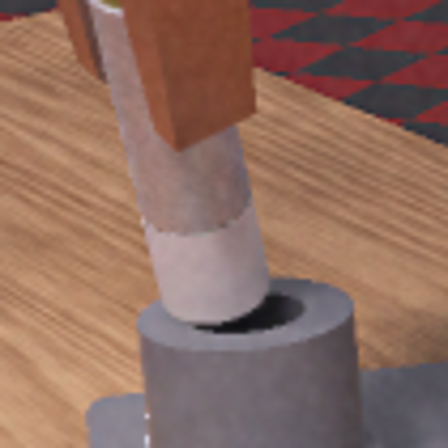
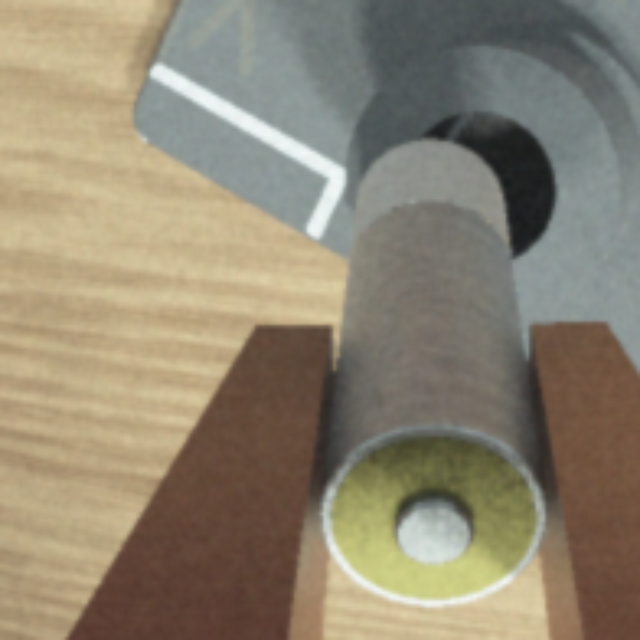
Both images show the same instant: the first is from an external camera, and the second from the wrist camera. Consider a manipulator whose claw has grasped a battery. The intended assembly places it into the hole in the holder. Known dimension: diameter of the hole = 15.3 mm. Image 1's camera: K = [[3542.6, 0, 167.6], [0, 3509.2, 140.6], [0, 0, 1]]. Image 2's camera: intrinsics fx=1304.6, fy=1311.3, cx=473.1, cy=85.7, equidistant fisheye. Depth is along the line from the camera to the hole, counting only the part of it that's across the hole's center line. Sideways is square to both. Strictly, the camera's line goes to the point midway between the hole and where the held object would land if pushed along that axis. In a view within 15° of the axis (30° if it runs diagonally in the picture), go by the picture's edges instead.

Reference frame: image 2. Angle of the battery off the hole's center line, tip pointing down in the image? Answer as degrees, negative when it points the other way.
-20

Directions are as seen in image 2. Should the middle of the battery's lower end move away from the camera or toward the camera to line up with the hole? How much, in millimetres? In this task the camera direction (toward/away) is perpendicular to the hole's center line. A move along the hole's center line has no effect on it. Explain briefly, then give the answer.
Image 2: tip at (429, 208), hole at (479, 189)
Image 1: tip at (216, 289), hole at (245, 313)
Let g be the gap along the axis, d the offset away from image 2's camera, and s the offset downward in image 2
s ≈ -0.9 mm
In image 2 it looks 5.0 mm out along the axis: 0.27 g + 0.96 d + 0.01 s = 5.0
In image 1 it looks 3.3 mm out along the axis: 0.94 g + 0.17 d - 0.29 s = 3.3
Solving: g = 2.4 mm, d = 4.5 mm
Answer: toward, 4.5 mm

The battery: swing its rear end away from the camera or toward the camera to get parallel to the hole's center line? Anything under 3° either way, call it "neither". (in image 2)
away

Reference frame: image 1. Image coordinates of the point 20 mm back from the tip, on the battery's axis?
(188, 169)

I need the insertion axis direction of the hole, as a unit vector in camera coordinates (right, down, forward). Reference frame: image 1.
[0.10, 0.95, 0.29]

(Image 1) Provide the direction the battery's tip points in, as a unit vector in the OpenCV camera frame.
[0.18, 0.78, 0.60]

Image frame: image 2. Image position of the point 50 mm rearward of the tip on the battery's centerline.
(433, 523)

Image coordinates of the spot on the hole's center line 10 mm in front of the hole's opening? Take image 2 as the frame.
(453, 204)

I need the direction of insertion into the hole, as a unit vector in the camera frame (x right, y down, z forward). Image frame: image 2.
[0.23, -0.06, 0.97]

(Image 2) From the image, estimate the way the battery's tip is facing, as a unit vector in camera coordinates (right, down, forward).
[-0.04, -0.31, 0.95]

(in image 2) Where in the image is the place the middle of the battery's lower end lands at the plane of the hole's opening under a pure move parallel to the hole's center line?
(436, 204)

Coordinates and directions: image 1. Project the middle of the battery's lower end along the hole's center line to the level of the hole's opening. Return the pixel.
(217, 307)

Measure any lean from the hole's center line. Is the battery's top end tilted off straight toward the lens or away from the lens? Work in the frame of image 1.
Toward the lens, 20 degrees.

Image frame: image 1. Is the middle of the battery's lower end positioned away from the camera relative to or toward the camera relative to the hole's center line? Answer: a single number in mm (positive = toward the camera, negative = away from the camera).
-3.1

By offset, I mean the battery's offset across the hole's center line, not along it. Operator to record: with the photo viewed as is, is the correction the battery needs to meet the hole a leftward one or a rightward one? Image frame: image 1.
Rightward
